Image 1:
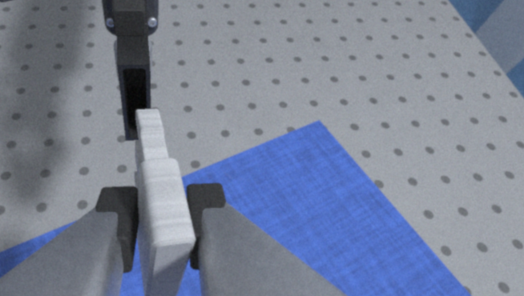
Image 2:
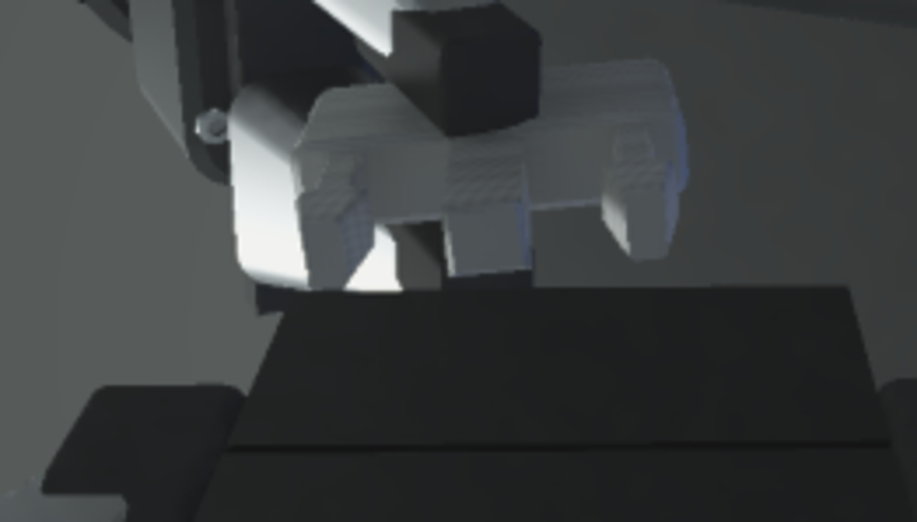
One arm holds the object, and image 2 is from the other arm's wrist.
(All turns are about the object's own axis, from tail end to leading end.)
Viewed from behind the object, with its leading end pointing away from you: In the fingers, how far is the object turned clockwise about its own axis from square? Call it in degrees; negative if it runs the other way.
8
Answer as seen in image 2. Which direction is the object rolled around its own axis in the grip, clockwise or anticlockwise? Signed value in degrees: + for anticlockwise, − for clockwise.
8
